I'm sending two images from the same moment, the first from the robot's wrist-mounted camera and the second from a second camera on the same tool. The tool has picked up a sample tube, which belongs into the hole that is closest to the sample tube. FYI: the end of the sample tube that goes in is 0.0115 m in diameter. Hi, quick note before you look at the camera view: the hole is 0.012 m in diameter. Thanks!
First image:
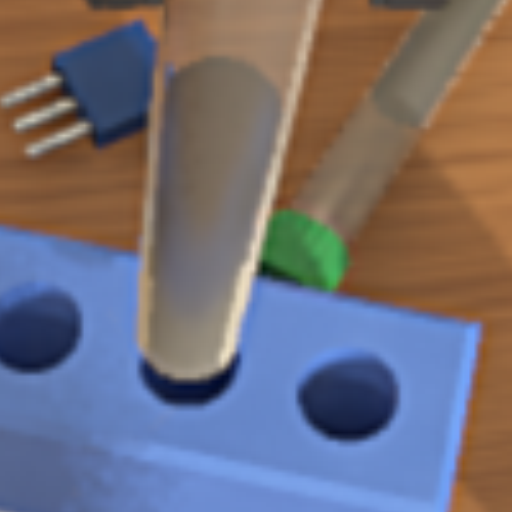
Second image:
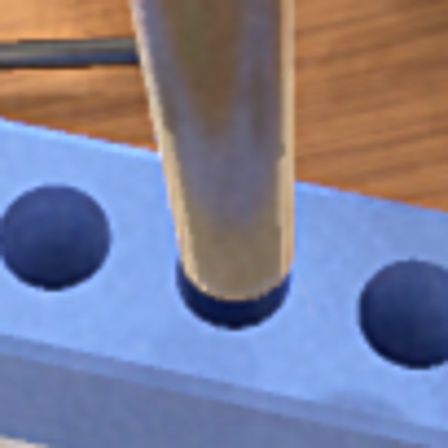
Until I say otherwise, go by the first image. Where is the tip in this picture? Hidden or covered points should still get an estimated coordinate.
(186, 334)

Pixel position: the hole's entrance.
(188, 360)

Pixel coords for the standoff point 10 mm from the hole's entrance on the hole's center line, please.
(185, 325)

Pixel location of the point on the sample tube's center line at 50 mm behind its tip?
(223, 98)

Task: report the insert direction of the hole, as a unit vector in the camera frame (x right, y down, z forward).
[0.00, 0.38, 0.92]

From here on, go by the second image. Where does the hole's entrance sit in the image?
(233, 275)

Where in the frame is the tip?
(237, 249)

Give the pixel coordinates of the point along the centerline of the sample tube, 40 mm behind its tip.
(217, 57)

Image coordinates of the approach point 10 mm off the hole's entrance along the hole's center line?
(238, 241)

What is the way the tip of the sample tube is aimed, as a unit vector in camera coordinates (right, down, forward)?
[0.09, 0.35, 0.93]

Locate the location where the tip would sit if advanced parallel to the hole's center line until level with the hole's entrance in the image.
(233, 274)

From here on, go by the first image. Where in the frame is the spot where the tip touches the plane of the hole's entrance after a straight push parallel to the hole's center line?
(188, 360)

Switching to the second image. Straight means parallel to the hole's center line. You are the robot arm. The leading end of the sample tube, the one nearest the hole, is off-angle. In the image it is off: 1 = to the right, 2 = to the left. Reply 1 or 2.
1

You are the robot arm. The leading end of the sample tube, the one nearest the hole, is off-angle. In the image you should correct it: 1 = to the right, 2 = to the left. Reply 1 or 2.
2

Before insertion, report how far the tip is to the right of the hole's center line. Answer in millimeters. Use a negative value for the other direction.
0.0

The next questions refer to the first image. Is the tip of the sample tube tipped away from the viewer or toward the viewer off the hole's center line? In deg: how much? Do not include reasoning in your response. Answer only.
away, 1.7°

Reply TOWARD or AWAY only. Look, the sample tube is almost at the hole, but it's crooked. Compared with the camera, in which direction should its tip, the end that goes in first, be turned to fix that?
TOWARD
